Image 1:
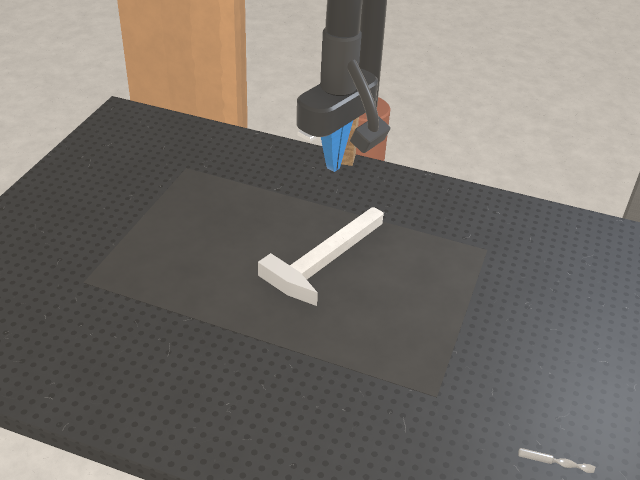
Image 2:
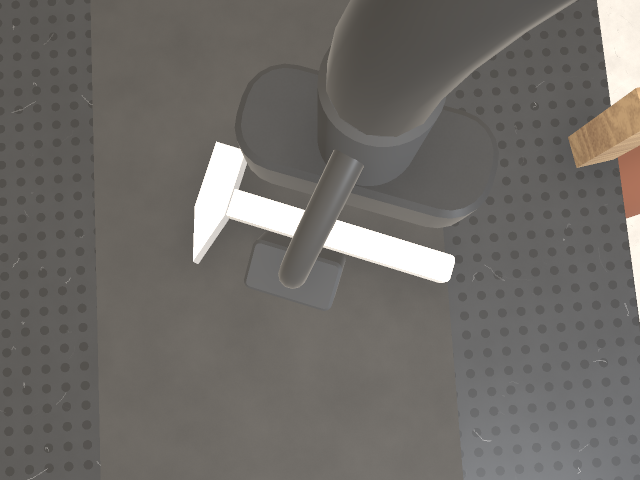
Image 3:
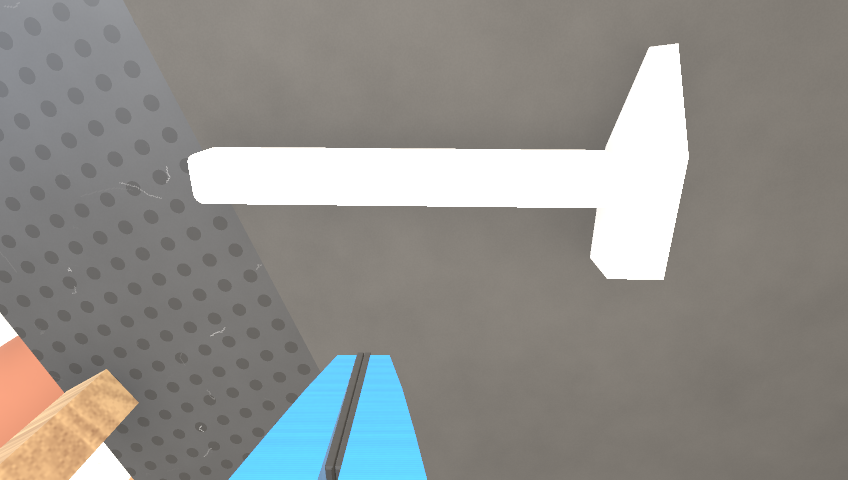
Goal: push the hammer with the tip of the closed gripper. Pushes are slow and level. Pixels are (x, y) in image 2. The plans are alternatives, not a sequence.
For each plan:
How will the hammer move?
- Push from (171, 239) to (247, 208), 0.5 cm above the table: It slides, and turns counterclockwise by about 40° (seen from above).
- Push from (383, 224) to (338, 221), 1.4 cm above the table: It slides along with almost no turn.
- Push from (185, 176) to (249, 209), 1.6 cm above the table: It slides along with almost no turn.
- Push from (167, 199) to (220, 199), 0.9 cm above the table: It slides along with almost no turn.
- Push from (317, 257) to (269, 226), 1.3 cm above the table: It slides, and turns counterclockwise by about 10° (seen from above).
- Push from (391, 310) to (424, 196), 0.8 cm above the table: It slides, and turns counterclockwise by about 25° (seen from above).
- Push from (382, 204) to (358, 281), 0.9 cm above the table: It slides, and turns clockwise by about 20° (seen from above).
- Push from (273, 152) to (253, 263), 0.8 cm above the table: It slides, and turns clockwise by about 55° (seen from above).
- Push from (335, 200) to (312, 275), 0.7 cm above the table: It slides, and turns clockwise by about 35° (seen from above).
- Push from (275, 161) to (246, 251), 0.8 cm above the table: It slides, and turns clockwise by about 55° (seen from above).
